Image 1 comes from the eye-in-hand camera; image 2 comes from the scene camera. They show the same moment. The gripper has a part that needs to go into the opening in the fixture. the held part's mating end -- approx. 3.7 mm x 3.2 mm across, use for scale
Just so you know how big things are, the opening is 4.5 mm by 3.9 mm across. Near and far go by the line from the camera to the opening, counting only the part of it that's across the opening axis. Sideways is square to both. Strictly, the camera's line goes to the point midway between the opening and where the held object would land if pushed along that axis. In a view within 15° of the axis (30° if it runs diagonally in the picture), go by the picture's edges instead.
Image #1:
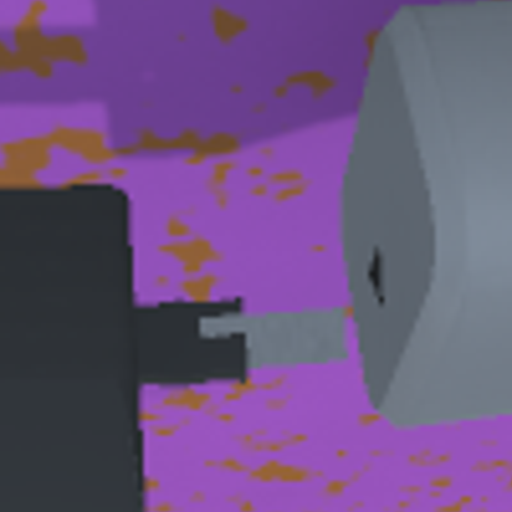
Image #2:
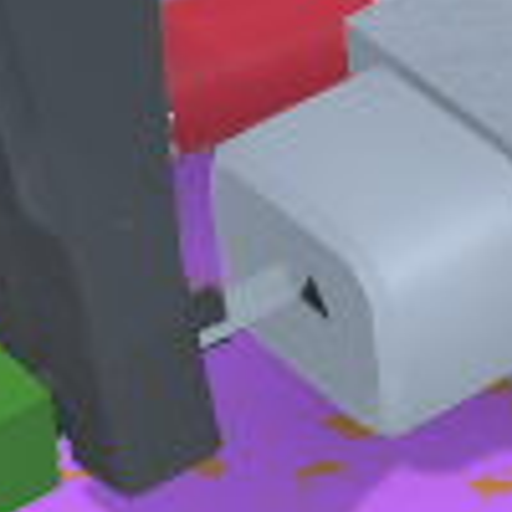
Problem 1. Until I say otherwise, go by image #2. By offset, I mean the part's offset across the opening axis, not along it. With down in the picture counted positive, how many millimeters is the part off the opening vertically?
-2.8 mm

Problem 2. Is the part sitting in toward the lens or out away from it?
in

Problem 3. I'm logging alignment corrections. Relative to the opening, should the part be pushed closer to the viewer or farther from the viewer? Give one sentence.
It should be pushed farther from the viewer.
